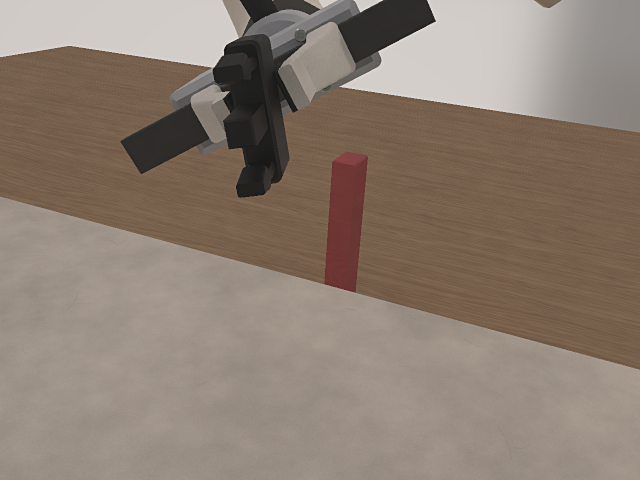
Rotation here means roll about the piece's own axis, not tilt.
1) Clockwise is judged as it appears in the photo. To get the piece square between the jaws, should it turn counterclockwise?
yes

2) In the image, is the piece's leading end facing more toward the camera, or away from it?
toward

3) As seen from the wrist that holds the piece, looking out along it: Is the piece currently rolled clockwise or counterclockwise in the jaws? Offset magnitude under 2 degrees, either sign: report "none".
counterclockwise

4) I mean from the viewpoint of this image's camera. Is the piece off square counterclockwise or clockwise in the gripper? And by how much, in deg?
clockwise, 19 degrees

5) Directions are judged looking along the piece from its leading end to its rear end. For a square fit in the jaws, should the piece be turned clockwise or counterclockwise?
counterclockwise
